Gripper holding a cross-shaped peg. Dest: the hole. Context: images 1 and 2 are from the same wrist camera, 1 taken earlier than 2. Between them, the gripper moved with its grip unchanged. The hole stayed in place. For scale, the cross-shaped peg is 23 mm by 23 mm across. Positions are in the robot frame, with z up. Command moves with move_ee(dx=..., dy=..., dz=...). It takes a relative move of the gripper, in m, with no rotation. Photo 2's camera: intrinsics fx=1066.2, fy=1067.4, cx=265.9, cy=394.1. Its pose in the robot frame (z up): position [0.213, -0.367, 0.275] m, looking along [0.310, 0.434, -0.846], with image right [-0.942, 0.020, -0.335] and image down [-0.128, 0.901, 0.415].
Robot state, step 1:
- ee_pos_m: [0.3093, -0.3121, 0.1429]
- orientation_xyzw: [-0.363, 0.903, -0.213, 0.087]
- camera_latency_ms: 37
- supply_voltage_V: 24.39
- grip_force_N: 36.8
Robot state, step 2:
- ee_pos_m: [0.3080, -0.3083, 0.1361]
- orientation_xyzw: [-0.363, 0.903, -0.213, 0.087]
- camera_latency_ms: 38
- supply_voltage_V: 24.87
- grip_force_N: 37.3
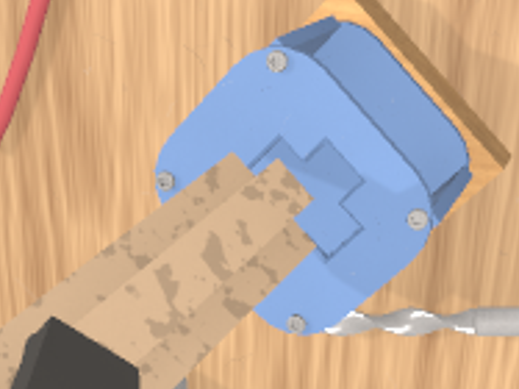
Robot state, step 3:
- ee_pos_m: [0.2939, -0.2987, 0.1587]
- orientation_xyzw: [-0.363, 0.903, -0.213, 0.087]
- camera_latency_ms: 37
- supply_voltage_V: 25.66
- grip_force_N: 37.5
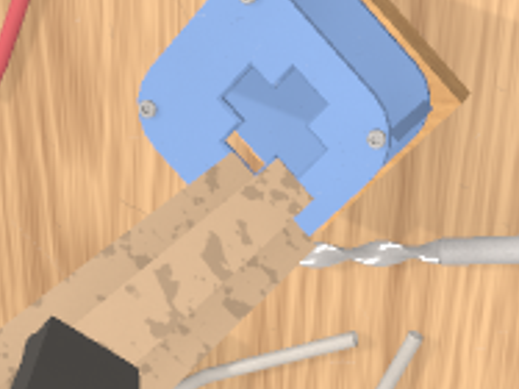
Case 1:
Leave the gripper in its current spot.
move_ee(dx=0.0000, dy=0.0000, dz=0.0000)
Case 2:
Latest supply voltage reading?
25.66 V
